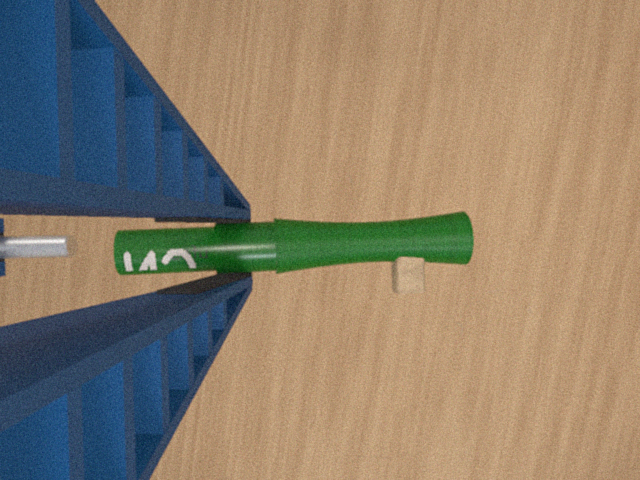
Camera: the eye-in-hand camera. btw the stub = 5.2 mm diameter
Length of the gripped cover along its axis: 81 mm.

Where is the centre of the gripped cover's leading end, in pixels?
(118, 252)
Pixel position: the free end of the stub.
(72, 246)
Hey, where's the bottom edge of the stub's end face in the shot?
(72, 257)
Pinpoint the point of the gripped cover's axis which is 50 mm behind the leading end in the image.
(336, 243)
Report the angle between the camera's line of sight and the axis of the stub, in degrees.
58 degrees
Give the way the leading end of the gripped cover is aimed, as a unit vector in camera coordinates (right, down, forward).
[-0.99, 0.04, -0.12]
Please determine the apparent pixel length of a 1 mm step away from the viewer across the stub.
2.6
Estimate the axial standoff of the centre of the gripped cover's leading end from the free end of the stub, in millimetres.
11.2 mm
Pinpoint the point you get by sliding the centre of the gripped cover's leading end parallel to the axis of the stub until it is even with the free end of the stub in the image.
(73, 253)
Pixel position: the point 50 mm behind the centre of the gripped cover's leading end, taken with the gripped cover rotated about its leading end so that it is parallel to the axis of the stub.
(338, 249)
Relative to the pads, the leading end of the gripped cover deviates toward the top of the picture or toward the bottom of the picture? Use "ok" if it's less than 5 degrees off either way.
ok
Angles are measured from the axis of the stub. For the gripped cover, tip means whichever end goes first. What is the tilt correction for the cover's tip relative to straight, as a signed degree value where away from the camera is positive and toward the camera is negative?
+15°
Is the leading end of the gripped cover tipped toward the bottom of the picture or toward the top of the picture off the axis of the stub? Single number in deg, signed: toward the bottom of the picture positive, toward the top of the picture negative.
1
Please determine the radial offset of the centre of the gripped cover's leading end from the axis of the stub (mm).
1.8 mm
